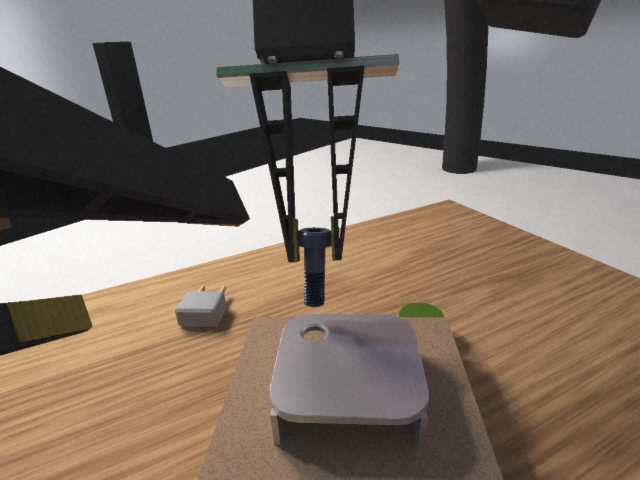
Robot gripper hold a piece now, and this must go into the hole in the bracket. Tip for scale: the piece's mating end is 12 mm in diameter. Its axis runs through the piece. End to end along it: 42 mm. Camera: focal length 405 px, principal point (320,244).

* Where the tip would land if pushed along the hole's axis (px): (315,321)
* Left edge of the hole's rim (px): (302,332)
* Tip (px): (314,303)
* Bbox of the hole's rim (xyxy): [302, 324, 326, 340]
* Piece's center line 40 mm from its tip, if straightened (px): (310,239)
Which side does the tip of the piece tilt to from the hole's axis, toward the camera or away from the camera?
Toward
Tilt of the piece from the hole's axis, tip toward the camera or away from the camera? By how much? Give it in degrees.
Toward, 13°
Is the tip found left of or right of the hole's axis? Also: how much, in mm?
Right, 0.8 mm
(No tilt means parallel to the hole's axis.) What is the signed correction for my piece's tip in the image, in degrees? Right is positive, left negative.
3°
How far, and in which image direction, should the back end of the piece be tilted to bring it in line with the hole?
3° to the left
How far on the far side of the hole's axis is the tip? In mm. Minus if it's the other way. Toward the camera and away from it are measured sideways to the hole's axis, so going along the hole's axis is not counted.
9.6
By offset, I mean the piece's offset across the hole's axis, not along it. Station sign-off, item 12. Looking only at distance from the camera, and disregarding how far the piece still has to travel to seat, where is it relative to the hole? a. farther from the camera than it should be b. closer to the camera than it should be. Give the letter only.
a
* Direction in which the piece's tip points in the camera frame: [-0.01, 0.97, 0.23]
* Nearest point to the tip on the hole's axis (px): (313,314)
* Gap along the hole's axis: 12.3 mm
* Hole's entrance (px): (314,332)
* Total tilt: 14°
